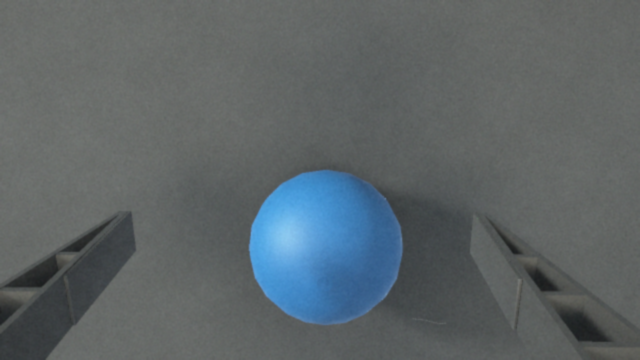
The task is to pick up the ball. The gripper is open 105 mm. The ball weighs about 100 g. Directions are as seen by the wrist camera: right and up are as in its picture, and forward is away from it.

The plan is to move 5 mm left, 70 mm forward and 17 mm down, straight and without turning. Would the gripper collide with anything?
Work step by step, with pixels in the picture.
Path of the gripper's tip: (301, 231) to (296, 254)
Height above the table: 102 mm to 41 mm
Nothing is in the way.
Answer: No.
